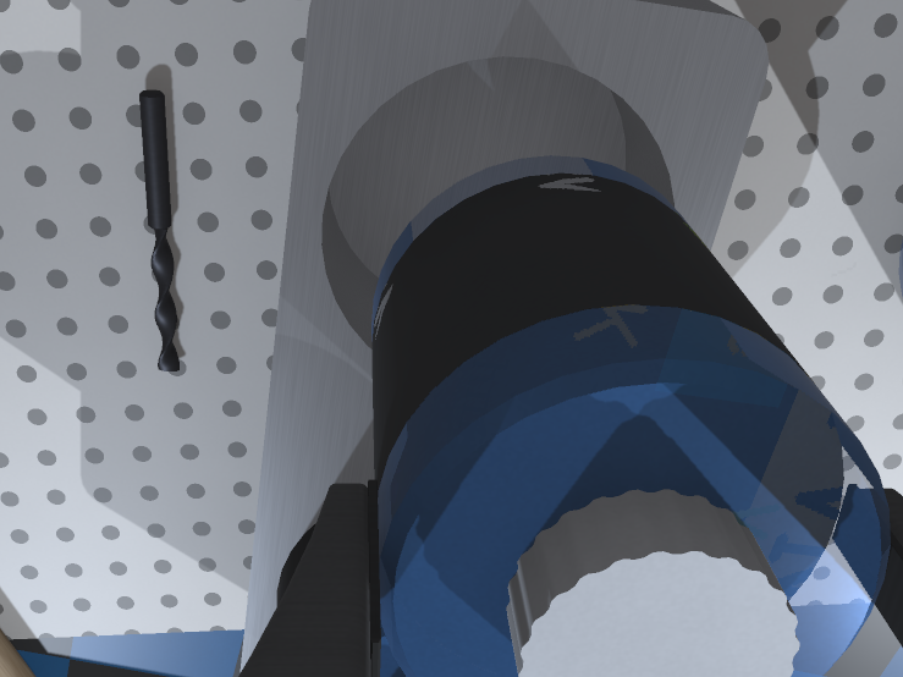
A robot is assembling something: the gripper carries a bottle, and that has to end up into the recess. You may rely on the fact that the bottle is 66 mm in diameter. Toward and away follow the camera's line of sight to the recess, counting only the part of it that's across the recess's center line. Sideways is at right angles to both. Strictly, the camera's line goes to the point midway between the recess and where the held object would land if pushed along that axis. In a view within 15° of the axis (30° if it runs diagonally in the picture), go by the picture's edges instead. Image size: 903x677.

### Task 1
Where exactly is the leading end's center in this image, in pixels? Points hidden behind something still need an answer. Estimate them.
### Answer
(537, 317)
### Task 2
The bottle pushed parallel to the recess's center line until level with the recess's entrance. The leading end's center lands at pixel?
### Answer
(537, 316)
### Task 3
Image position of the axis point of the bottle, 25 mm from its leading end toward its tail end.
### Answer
(558, 376)
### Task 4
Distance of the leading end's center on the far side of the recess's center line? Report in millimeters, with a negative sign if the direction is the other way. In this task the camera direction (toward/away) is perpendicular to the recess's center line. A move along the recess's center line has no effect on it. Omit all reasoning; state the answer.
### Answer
18
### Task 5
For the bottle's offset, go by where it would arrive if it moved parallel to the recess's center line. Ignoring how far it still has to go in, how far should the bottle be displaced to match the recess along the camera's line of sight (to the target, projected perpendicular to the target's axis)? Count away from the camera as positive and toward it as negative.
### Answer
-18 mm
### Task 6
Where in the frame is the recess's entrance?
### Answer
(497, 239)
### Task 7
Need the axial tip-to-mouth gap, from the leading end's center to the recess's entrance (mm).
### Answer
0
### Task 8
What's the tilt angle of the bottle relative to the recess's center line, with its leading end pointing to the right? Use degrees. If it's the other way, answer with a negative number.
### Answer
0
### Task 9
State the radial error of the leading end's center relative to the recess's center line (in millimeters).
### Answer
19
